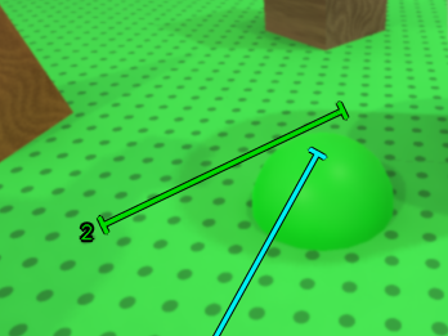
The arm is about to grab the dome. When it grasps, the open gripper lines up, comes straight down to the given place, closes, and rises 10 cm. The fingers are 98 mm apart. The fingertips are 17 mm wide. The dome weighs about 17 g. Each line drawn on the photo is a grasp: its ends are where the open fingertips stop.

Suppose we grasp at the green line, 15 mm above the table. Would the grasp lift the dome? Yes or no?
No
